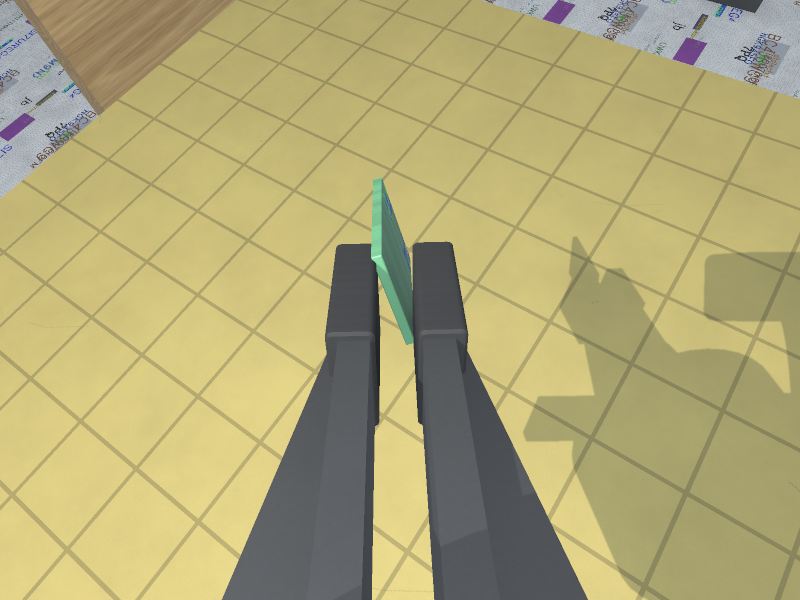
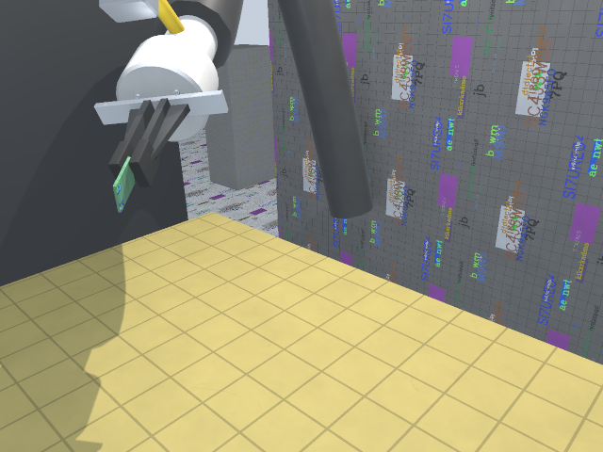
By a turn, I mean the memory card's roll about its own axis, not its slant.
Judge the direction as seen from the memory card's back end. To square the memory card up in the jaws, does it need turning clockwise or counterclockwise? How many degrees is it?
16 degrees clockwise
